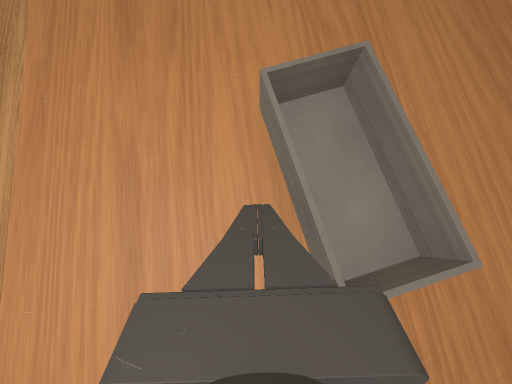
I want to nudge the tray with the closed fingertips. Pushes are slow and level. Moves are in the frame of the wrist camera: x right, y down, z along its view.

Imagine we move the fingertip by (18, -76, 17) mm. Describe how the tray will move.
It slides, and turns clockwise by about 10° (seen from above).

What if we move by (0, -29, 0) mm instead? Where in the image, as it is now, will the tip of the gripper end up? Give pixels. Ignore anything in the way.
(257, 167)
